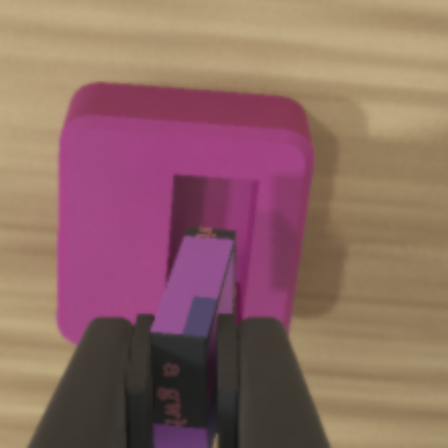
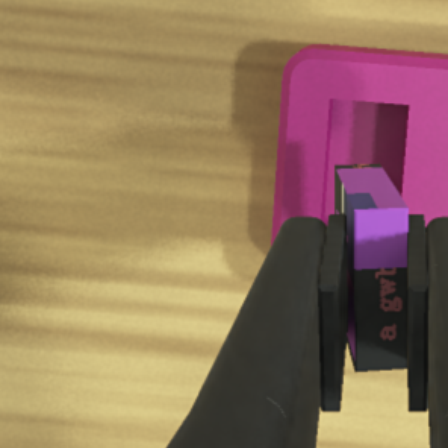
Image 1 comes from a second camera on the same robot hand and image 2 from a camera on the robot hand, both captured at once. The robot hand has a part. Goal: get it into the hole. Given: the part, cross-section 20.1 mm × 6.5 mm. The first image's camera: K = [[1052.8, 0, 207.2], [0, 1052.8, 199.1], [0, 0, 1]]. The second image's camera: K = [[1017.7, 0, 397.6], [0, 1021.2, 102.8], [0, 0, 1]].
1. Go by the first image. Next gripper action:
Tilt the part's tail end 9 deg right, pivoting on its leading end. Roll it 5 deg clockwise, as seen from its tail end. Shift the part 3.8 mm away from the camera. Then guide it straight in.
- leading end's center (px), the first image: [211, 291]
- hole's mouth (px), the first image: [209, 253]
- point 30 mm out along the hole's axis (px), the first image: [208, 379]
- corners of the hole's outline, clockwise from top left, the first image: [173, 174], [259, 180], [242, 326], [162, 320]
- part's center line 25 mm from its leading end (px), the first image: [179, 406]
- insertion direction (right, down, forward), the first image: [0.01, -0.49, 0.87]
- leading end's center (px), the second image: [357, 232]
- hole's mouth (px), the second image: [363, 183]
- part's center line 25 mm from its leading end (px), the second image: [381, 291]
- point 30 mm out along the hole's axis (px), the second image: [356, 231]
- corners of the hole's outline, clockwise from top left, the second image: [329, 98], [409, 104], [396, 267], [317, 261]
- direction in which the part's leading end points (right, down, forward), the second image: [-0.16, -0.15, 0.98]
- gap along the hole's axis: 16.0 mm
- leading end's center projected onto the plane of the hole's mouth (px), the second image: [360, 207]
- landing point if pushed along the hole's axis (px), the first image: [212, 231]
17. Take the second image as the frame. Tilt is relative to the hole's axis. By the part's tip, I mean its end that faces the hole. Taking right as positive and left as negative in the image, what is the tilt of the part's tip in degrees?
-9°
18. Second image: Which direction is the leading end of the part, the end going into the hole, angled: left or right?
left
